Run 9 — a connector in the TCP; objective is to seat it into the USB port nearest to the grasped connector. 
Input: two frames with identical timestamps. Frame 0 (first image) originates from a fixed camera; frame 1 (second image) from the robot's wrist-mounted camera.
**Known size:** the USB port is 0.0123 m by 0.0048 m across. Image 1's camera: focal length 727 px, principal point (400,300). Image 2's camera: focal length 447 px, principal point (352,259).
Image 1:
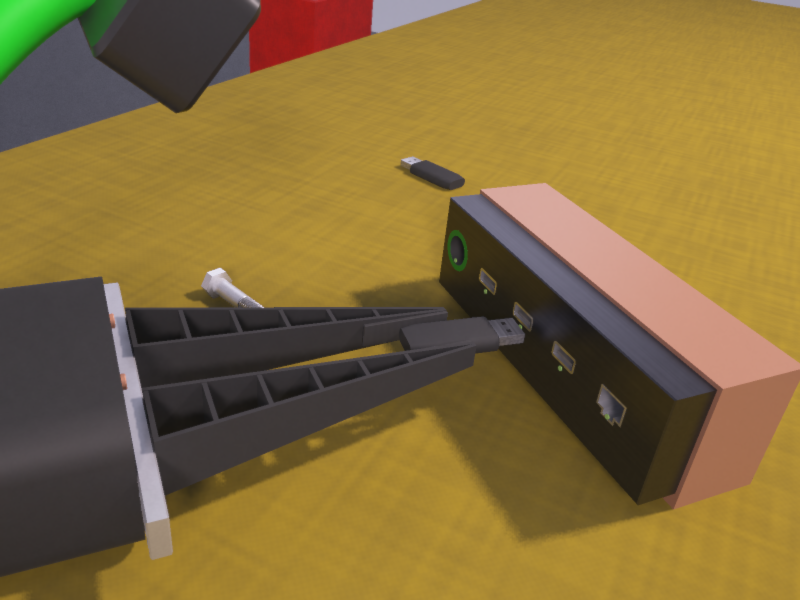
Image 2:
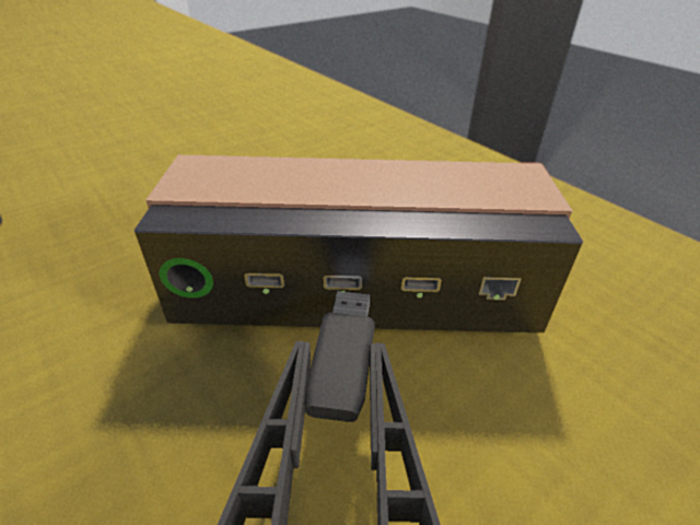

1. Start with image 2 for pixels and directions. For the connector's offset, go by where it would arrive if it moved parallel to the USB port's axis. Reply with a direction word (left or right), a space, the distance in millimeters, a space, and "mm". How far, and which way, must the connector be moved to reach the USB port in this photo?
left 4.2 mm

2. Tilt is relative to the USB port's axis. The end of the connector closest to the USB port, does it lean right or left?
It leans right.

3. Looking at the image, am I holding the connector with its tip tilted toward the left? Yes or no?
No

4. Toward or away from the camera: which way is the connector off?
Away from the camera
